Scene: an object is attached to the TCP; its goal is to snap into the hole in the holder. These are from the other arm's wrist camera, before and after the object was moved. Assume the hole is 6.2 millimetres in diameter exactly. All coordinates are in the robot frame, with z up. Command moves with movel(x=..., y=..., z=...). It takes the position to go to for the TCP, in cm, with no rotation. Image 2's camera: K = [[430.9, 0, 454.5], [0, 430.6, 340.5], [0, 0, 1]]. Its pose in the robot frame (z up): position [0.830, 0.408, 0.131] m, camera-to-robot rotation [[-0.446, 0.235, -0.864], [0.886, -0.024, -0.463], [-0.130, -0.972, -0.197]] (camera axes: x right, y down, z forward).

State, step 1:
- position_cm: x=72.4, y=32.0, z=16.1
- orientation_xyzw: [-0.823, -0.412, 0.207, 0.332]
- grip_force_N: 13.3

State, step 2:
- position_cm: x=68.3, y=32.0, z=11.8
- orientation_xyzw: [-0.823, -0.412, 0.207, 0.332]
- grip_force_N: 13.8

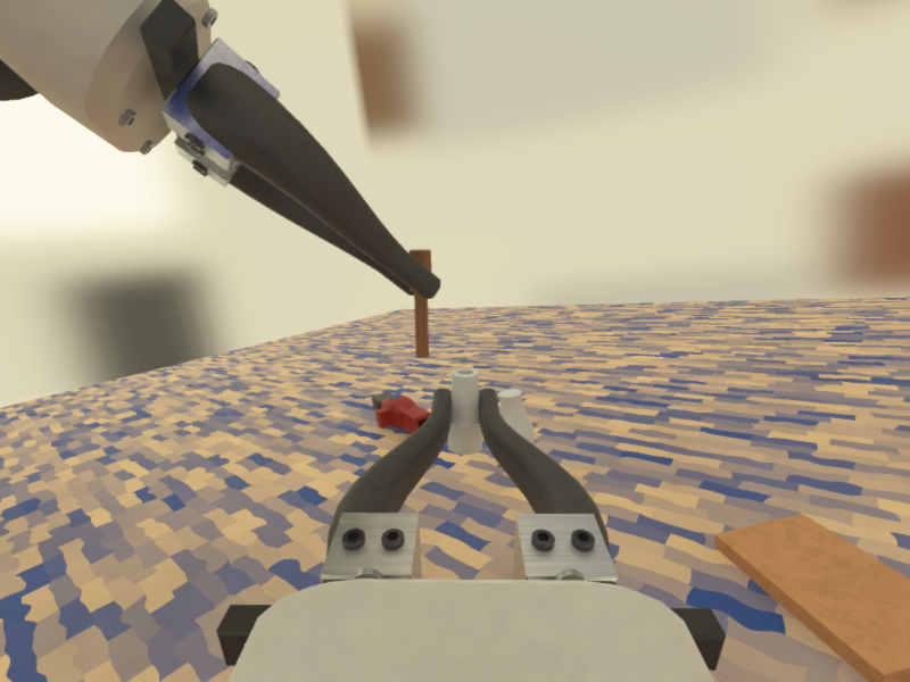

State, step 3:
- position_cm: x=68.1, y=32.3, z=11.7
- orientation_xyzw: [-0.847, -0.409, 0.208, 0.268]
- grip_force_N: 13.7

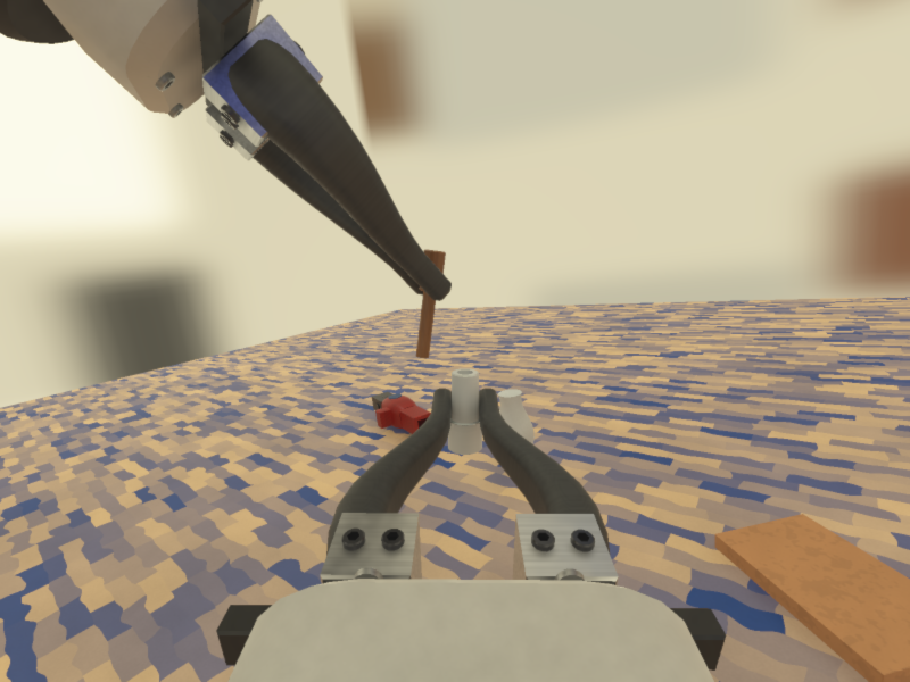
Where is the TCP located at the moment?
x=68.1, y=32.3, z=11.7
